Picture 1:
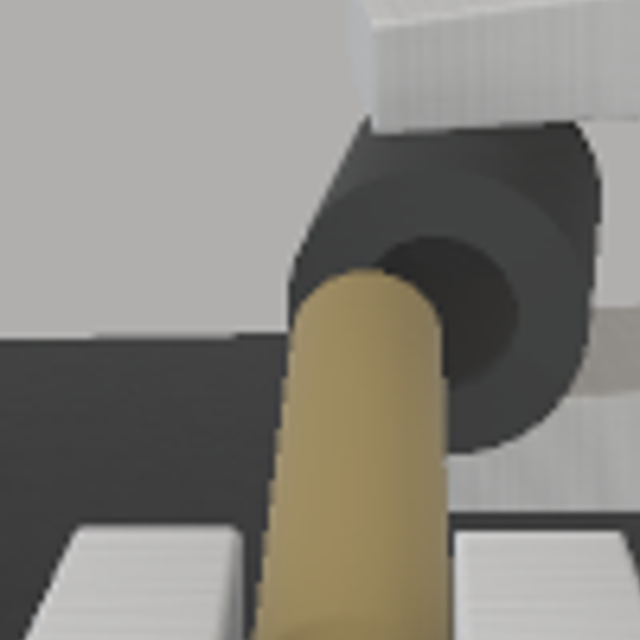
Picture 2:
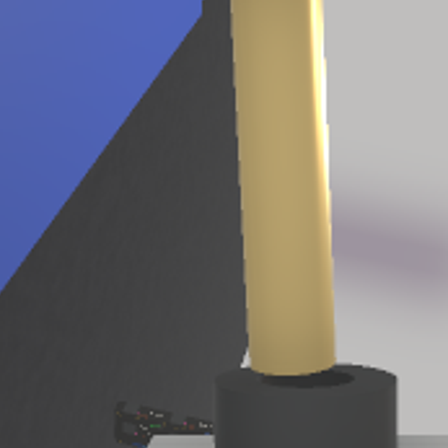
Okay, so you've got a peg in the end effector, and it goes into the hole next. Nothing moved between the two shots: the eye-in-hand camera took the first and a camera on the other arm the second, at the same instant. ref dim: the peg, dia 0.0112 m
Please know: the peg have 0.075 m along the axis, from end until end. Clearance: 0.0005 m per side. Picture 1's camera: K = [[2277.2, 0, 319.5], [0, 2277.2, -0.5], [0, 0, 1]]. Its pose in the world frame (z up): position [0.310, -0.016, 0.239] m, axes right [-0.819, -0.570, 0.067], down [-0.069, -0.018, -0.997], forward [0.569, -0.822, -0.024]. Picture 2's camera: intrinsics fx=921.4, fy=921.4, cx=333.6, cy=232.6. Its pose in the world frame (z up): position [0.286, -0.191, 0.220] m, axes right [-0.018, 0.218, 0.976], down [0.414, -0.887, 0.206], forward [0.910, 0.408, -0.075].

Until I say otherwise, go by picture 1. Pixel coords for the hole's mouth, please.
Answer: (437,313)

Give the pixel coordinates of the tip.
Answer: (366,342)

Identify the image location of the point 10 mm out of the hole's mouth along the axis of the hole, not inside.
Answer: (422,363)

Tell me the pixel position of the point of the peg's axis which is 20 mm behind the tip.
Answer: (361,462)

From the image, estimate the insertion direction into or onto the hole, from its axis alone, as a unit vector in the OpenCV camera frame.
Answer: [0.15, -0.22, 0.96]

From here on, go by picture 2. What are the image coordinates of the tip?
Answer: (292,362)

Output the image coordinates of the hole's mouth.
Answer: (306,378)

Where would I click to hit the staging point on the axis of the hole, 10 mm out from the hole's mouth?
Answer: (306,297)

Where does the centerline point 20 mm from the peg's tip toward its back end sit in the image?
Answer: (285,209)

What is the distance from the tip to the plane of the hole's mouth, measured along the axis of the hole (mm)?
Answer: 1.0

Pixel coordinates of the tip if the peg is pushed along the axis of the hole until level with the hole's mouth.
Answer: (293,370)

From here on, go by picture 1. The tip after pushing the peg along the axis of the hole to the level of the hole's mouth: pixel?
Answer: (368,337)

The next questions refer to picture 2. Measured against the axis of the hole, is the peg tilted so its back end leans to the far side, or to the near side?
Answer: Near side

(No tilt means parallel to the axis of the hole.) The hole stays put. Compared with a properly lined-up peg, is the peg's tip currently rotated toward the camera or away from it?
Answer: The tip is rotated 6° away from the camera.

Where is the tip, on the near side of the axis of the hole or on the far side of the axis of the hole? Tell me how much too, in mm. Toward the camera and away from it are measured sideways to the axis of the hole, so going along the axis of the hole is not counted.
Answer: 5.3 mm to the far side

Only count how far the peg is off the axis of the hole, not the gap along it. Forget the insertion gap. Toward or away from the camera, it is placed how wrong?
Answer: Too far away from the camera

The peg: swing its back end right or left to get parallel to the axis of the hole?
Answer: Right

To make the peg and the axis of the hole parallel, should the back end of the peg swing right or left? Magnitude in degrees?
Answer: 2° right
